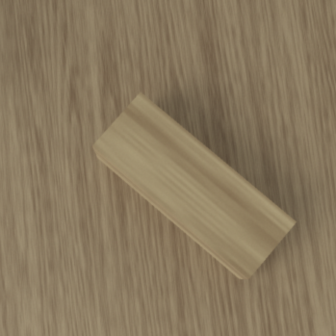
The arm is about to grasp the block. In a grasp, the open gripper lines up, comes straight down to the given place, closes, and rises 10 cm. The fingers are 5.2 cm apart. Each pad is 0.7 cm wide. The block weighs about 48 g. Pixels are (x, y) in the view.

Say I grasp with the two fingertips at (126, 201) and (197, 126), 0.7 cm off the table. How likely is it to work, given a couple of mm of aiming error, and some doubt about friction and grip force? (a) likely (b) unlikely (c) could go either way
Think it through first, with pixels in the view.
Way in: clear.
The fingers overlap it by 1.8 cm from their tips.
Width at the pads: 3.4 cm
Once gripped, the pads press on it head-on.
Weight: about 48 g
Center of mass: (191, 188), 1.9 cm horizontally from the middle of where it's gripped
The pads can hold that.
Answer: a
